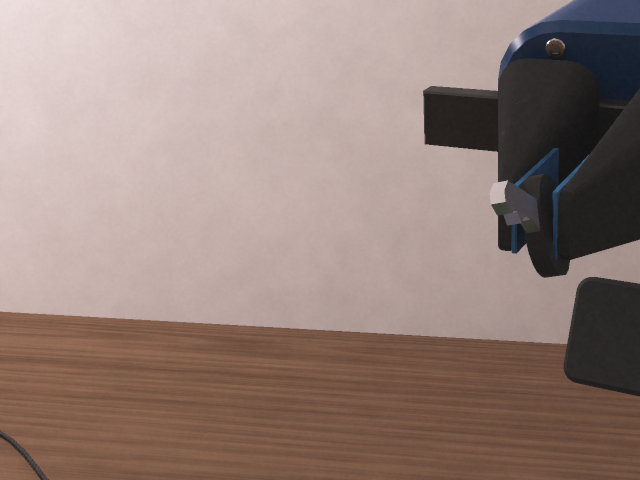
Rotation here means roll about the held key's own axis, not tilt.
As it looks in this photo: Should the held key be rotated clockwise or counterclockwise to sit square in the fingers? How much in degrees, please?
clockwise, 17°
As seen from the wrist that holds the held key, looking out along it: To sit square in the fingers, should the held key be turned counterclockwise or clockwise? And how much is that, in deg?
counterclockwise, 17°
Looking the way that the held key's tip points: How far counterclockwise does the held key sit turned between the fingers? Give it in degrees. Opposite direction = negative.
-17
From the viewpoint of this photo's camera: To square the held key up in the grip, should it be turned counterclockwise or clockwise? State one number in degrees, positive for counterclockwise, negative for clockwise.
-17
